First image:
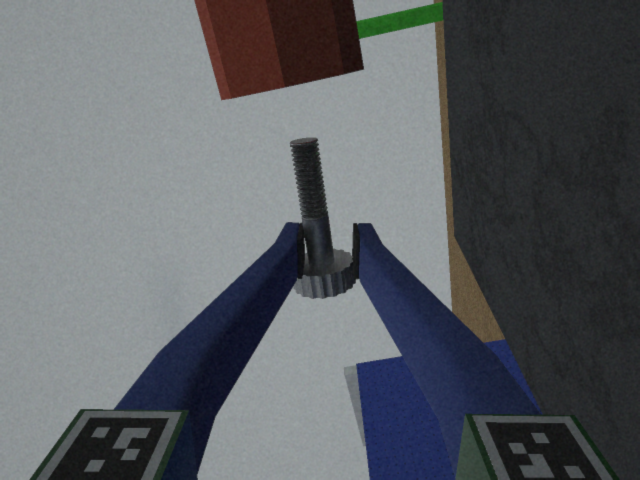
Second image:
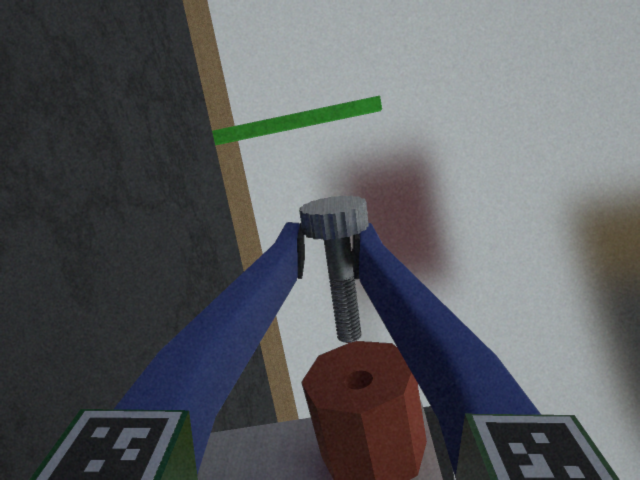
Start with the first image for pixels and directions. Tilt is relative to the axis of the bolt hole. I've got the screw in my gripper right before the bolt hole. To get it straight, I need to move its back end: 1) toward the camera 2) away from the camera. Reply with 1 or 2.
1
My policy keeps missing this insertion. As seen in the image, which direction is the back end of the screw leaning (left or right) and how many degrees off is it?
Left, 4 degrees
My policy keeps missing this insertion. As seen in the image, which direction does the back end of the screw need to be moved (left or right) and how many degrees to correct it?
Right, 4 degrees
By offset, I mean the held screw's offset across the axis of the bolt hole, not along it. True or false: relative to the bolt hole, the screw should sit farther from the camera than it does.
False
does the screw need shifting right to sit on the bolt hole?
no
